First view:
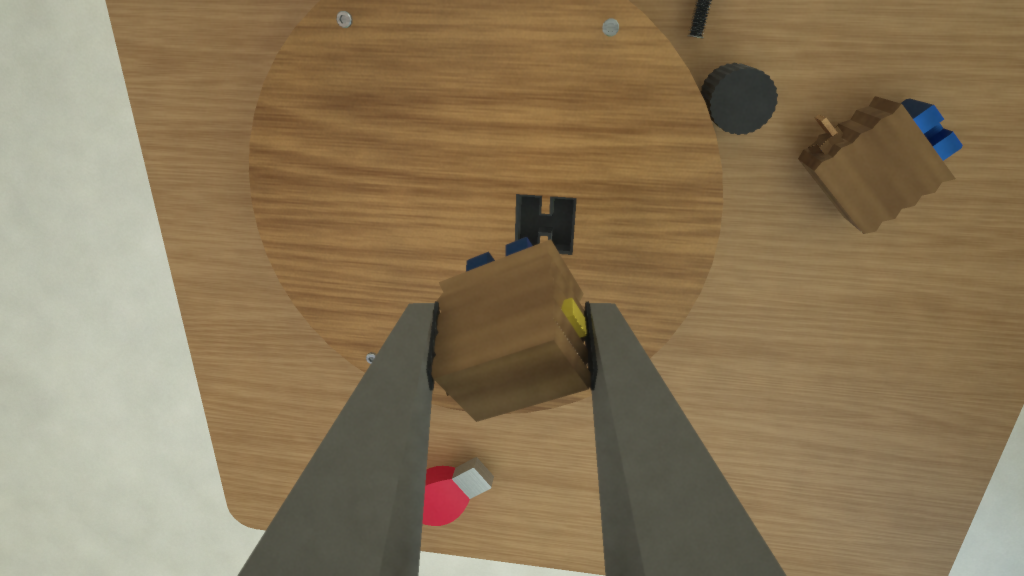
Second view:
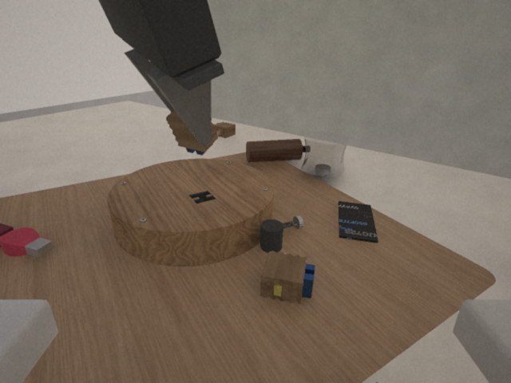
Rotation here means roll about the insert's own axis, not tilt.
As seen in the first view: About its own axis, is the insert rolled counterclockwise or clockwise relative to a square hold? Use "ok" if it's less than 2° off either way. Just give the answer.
counterclockwise
